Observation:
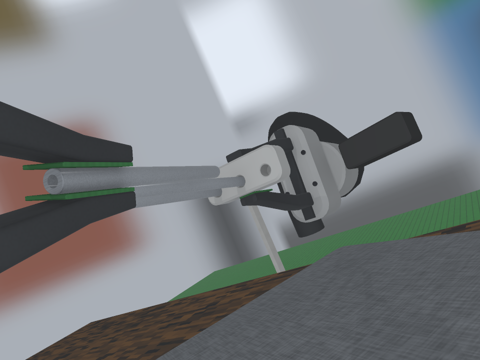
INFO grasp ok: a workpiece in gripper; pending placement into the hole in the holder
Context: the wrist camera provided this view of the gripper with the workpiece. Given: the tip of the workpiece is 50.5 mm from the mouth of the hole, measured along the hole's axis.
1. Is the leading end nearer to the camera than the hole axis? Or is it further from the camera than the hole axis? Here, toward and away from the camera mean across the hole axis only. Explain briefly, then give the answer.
Leading end at (214, 171), hole at (265, 170)
Gap along the axis ≈ 50.5 mm
Pushed straight in, it lands at (256, 170)
Its miss has a component of 8.5 px further from the camera
Scale that way ≈ 1.21 px/mm
Offset = 8.5 / 1.21 = 7.0 mm
Answer: Further
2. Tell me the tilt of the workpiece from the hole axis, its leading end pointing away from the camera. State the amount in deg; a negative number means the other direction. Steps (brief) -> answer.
If it were straight, the workpiece would be seen about 37° from end-on
It's seen about 23° from end-on
Its tail end leans 37 - 23 = 14° nearer to the camera, so its leading end points further from the camera
Answer: 14
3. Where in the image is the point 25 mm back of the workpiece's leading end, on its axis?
(196, 172)
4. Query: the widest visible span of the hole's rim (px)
12 px
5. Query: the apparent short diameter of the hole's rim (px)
10 px
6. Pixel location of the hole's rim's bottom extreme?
(265, 176)
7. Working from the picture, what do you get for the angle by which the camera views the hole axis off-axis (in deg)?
29°
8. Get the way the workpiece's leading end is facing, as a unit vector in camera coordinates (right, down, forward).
[0.32, -0.05, 0.95]
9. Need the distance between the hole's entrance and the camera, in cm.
24.1 cm
